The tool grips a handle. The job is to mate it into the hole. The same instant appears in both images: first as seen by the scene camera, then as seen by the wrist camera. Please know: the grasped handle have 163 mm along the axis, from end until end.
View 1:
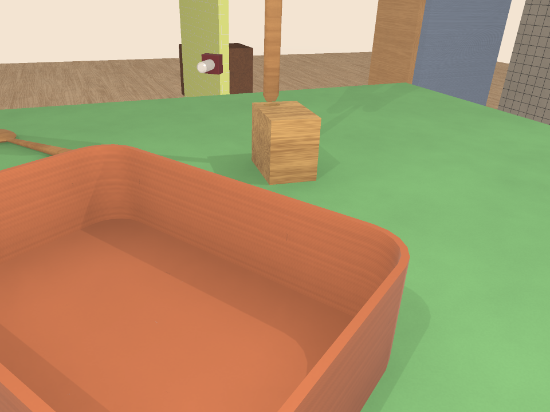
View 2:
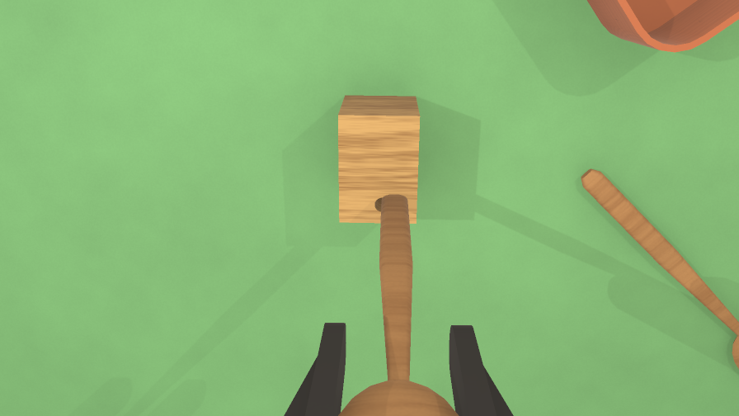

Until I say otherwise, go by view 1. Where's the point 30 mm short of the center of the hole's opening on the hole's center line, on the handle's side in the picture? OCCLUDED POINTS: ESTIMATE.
(273, 58)
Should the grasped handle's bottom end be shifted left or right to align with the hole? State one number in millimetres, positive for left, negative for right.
-0.8
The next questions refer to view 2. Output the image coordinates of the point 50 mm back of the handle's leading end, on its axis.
(395, 249)
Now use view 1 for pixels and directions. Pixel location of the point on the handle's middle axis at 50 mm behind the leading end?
(273, 18)
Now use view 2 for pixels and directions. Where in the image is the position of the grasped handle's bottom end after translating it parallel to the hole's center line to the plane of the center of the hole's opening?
(394, 195)
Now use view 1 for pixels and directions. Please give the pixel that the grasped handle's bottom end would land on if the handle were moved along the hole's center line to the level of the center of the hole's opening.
(270, 106)
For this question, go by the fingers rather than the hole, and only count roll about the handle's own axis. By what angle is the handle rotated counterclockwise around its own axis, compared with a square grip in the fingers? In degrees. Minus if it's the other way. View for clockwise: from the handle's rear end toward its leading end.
0
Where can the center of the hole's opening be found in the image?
(271, 104)
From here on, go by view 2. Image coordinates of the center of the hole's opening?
(388, 204)
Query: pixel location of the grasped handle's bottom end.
(394, 197)
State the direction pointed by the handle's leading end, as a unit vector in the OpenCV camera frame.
[0.02, -0.35, 0.94]
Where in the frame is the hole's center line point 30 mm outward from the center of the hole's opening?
(388, 233)
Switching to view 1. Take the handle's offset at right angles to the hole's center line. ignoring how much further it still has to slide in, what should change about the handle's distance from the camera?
make it farther
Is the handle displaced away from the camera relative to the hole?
No
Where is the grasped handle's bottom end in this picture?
(270, 101)
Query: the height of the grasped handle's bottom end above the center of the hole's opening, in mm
3.6 mm
